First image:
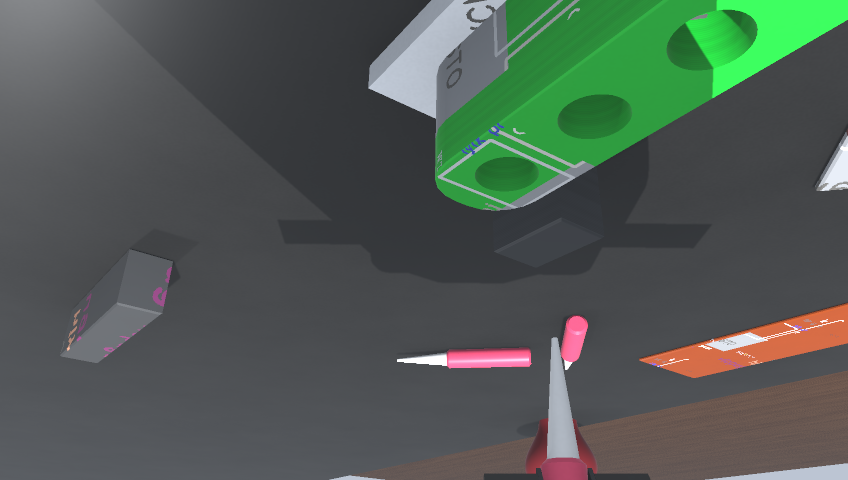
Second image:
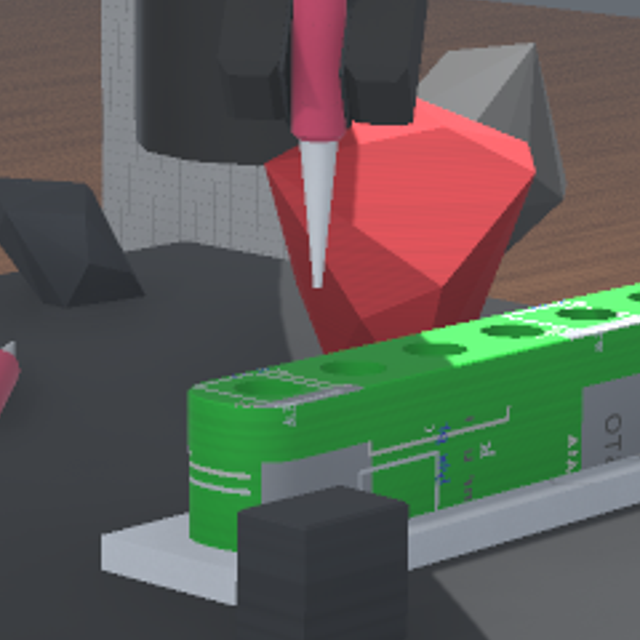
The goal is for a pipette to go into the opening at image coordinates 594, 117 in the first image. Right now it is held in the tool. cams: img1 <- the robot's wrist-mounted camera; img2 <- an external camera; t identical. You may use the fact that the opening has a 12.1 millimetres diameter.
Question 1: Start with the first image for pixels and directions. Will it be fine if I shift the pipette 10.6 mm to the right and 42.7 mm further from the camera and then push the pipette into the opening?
No. That move goes the wrong way. Shift the pipette 10.6 mm to the right and 42.7 mm nearer to the camera. Then push it straight in.
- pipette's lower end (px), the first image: (554, 338)
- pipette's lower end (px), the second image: (317, 287)
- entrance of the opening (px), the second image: (353, 368)
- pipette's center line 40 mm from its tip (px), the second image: (319, 42)
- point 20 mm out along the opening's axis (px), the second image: (354, 256)
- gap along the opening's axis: 23.1 mm
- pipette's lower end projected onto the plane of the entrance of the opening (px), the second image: (316, 425)
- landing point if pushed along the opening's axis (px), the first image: (547, 239)
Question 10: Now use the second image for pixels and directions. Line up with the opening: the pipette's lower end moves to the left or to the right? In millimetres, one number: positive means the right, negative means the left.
6.2
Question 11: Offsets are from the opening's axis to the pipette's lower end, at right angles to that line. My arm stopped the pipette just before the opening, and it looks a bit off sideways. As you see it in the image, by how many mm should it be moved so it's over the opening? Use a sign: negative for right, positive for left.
-6.2 mm
